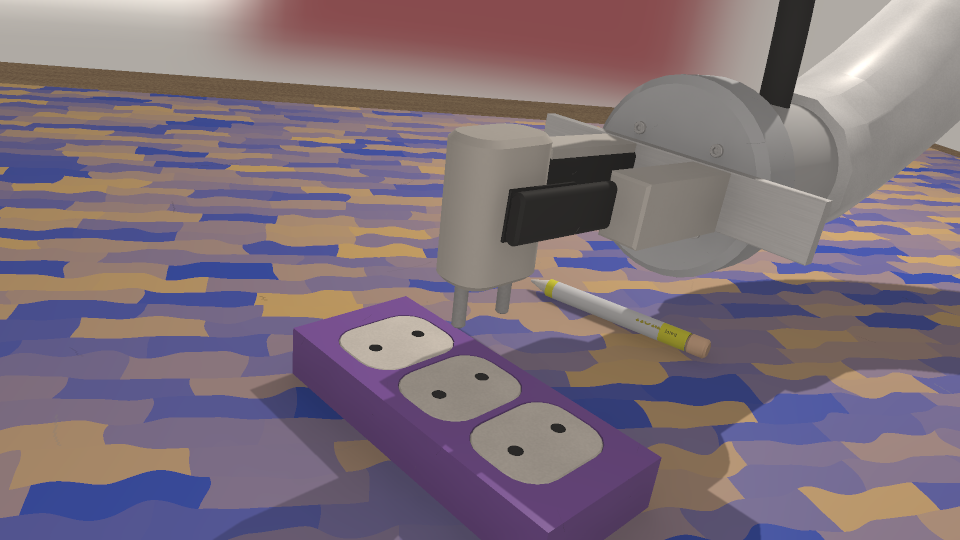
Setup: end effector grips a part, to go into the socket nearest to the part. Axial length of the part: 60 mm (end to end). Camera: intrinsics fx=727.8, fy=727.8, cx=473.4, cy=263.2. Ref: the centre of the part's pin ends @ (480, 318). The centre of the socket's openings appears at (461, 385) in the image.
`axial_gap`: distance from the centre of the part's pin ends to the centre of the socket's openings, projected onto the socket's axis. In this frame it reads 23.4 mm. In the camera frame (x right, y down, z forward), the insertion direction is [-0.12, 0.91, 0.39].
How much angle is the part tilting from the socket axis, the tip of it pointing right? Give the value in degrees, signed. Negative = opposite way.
1.2
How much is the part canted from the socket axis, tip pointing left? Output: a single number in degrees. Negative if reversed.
-1.2
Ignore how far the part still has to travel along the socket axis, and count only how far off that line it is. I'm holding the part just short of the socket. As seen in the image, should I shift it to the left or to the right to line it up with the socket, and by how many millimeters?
To the left, 3.4 mm
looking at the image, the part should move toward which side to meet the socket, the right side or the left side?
the left side
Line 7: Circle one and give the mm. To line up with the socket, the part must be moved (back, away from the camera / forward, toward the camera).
Forward, toward the camera, 3.7 mm
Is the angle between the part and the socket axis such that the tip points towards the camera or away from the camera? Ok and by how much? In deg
Towards, 1.1°
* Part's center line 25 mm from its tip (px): (488, 245)
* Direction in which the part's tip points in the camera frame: [-0.10, 0.92, 0.38]
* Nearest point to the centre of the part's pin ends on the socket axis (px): (469, 322)
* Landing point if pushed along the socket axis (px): (471, 380)
